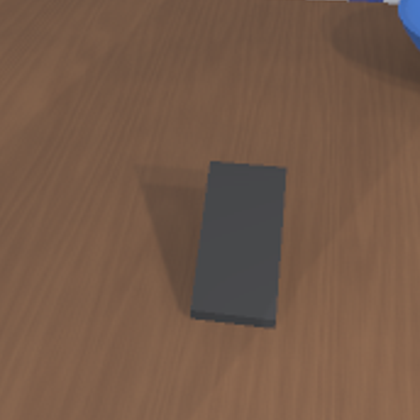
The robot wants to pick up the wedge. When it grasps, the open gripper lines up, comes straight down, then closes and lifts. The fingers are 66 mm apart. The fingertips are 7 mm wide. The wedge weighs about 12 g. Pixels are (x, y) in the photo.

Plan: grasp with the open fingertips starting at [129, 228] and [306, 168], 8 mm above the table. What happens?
A finger catches its edge, and pushes it aside.
